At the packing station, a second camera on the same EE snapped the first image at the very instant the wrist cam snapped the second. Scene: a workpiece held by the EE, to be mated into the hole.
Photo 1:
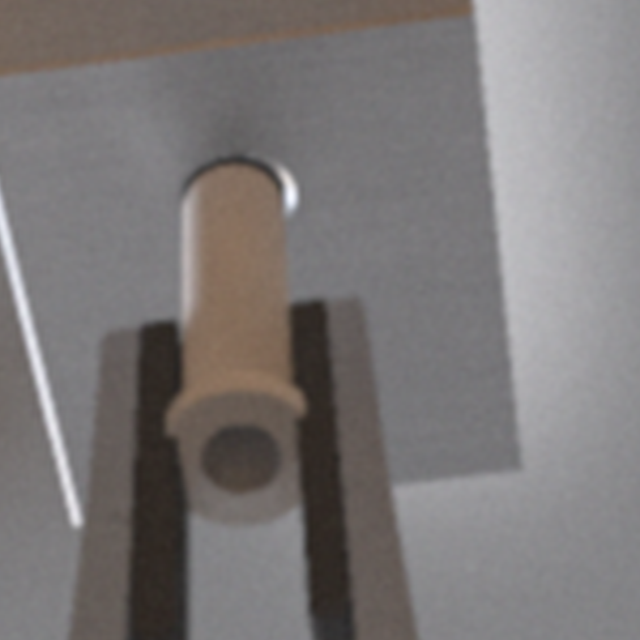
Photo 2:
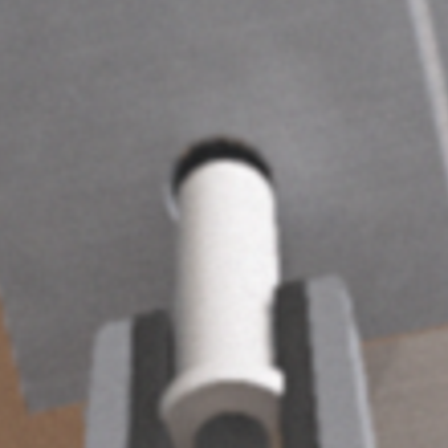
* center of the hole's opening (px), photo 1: [236, 199]
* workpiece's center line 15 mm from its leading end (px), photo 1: [237, 326]

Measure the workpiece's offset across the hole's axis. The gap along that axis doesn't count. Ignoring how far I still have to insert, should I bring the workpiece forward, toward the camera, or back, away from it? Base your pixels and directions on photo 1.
I should bring it back.
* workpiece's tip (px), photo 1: [233, 210]
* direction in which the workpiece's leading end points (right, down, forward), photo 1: [-0.02, -0.40, 0.92]
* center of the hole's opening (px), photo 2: [220, 188]

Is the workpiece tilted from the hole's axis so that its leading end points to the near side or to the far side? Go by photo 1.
far side
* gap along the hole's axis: 2.0 mm
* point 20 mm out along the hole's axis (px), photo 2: [207, 255]

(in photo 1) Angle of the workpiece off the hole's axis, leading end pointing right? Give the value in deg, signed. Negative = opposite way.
+1
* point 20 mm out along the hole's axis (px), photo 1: [251, 428]
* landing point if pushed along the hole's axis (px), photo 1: [232, 189]
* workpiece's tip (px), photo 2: [224, 206]
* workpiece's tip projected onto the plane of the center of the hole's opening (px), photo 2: [225, 200]
